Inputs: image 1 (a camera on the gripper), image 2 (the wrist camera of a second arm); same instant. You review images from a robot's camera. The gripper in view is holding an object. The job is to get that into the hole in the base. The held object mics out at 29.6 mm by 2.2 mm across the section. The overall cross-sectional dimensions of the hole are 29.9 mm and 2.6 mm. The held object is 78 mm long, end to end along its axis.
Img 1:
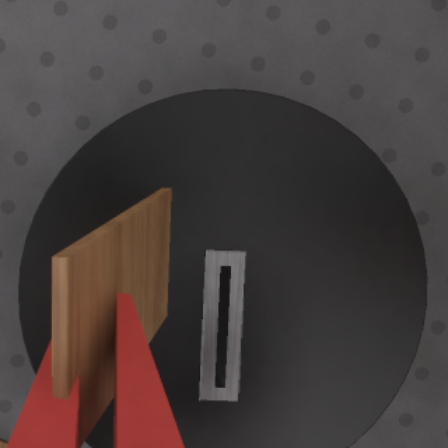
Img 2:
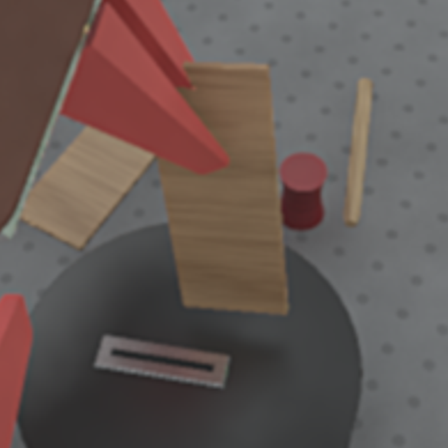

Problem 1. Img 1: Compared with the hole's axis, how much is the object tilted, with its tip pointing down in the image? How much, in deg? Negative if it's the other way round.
-7
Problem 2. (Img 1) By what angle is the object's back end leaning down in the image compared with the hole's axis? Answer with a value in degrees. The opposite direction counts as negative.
+7
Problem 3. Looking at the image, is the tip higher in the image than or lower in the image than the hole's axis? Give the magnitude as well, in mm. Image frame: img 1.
Higher, 19 mm
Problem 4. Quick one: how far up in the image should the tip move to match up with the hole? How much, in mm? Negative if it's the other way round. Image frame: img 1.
-19
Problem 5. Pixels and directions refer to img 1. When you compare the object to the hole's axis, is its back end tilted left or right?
Left
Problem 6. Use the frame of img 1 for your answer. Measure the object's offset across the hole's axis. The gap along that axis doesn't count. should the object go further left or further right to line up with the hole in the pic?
further right
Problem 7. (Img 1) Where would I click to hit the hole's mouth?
(222, 327)
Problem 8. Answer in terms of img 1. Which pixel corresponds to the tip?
(164, 252)
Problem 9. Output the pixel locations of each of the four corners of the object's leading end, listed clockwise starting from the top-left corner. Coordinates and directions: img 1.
(161, 188), (171, 188), (167, 315), (157, 314)
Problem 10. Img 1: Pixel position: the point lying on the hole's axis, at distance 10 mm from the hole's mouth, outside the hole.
(229, 335)
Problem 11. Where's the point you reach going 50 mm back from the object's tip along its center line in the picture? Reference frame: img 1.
(110, 310)
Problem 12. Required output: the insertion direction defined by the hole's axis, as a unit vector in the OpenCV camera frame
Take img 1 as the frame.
[0.03, -0.12, 0.99]
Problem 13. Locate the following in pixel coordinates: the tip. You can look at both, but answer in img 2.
(235, 307)
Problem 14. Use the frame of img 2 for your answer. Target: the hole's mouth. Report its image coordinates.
(162, 360)
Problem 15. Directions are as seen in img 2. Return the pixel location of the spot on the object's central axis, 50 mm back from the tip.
(216, 164)
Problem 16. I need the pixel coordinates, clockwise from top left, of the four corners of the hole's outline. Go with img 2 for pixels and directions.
(112, 347), (215, 364), (213, 372), (109, 355)
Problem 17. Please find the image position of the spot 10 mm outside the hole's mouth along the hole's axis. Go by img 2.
(159, 344)
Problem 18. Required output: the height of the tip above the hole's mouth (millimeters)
9 mm
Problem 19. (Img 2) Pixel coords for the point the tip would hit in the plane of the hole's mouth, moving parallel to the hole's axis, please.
(236, 322)
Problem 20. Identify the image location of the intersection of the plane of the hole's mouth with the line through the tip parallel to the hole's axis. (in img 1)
(161, 249)
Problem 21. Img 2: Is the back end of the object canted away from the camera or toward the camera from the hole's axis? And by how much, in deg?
Away, 16°
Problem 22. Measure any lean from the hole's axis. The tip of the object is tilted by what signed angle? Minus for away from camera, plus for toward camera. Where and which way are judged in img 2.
+16°
